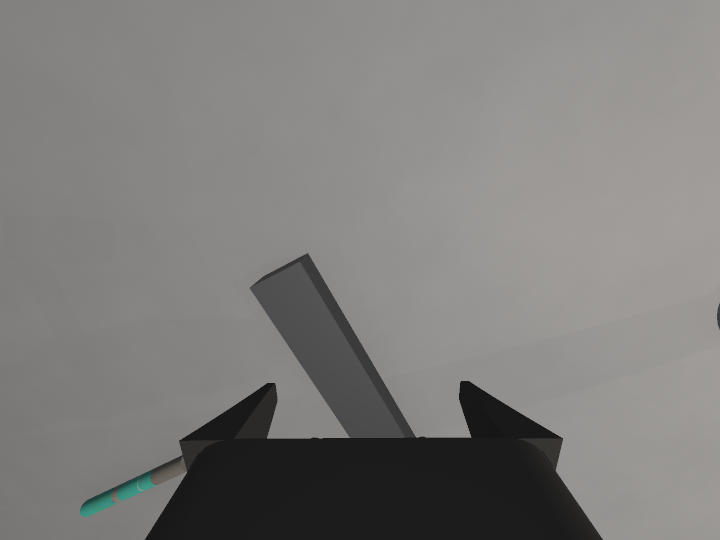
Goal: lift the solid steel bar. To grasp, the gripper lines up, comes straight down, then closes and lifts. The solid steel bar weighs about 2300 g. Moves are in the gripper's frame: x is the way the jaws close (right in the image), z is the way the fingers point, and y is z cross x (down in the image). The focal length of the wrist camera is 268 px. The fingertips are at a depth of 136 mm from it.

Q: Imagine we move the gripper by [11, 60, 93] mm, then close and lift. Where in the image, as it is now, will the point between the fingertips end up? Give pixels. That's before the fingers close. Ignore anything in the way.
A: [379, 372]

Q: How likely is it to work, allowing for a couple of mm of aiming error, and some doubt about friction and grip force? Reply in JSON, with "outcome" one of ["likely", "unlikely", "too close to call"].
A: {"outcome": "unlikely"}

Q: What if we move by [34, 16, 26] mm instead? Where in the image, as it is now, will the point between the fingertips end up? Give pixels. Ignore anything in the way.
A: [423, 382]

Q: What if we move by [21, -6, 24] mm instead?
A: [402, 353]
